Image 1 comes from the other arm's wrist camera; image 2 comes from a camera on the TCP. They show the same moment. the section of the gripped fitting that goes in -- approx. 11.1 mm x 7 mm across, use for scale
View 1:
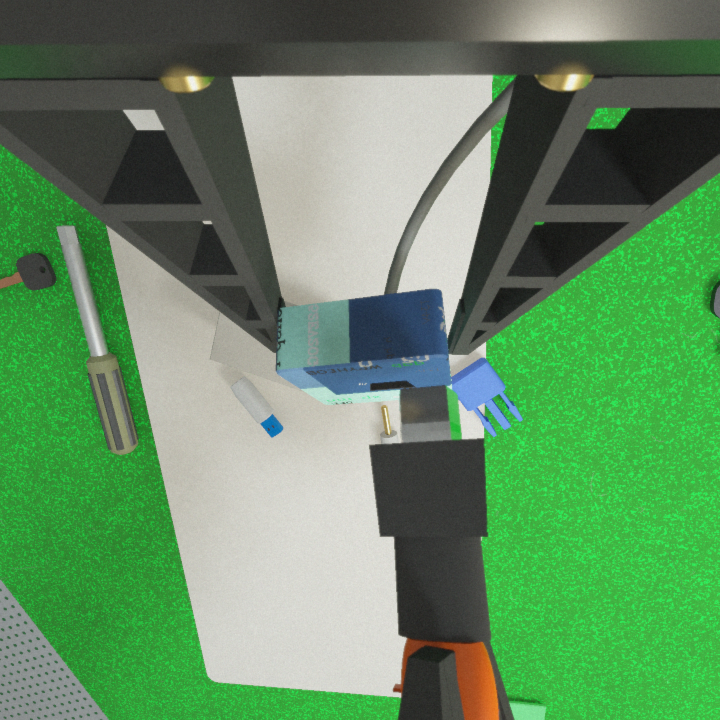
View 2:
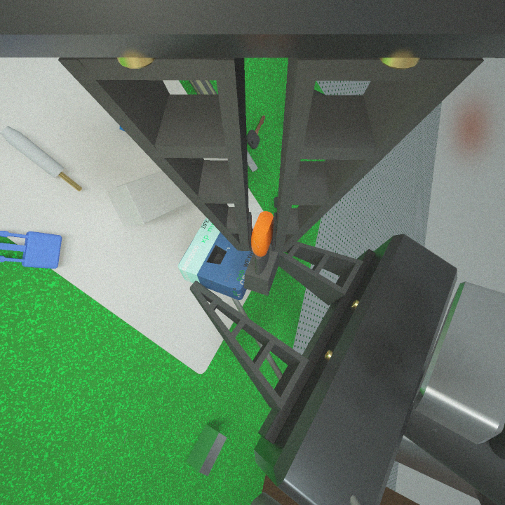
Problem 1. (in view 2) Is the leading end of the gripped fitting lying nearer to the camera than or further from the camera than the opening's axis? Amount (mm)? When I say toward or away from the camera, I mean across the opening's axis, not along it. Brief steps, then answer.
View 2: tip at (261, 283), opening at (217, 255)
View 1: tip at (425, 391), opening at (390, 385)
Let g be the gap along the axis, d the offset away from view 2's camera, and s the offset to the right in view 2
s ≈ 22.4 mm
In view 2 it looks -19.6 mm out along the axis: 0.5 g + 0.86 d - 0.11 s = -19.6
In view 1 it looks 1.3 mm out along the axis: 0.97 g + 0.15 d - 0.19 s = 1.3
Solving: g = 9.7 mm, d = -25.6 mm
=> 25.6 mm nearer
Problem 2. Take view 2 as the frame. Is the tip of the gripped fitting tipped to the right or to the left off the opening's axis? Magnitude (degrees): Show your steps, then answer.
Tip at (261, 283)
50 mm back along its center line: (263, 229)
If it were straight, that would be at (263, 229)
The difference has a component of 0.0 px to the left
At about 2.65 px/mm, that's 0.0 / 2.65 = 0.0 mm
Its tail end leans asin(0.0 / 50) = 0° that way
=> 0°
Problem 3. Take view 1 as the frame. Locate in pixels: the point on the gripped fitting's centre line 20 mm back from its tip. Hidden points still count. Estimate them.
(433, 508)
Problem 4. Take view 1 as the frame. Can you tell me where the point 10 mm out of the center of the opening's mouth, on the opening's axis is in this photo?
(392, 423)
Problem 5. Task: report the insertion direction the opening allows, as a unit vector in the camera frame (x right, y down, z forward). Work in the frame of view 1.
[-0.03, -0.95, 0.30]
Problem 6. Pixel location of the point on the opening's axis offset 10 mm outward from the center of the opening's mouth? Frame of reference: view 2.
(215, 246)
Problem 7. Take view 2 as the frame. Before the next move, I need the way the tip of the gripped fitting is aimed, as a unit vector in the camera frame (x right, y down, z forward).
[0.02, 0.50, 0.87]
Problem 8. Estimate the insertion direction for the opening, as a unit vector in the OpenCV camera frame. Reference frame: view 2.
[0.02, 0.50, 0.87]
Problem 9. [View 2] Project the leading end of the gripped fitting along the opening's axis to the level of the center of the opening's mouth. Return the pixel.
(261, 290)
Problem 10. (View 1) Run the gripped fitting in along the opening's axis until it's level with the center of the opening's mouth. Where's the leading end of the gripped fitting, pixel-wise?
(421, 340)
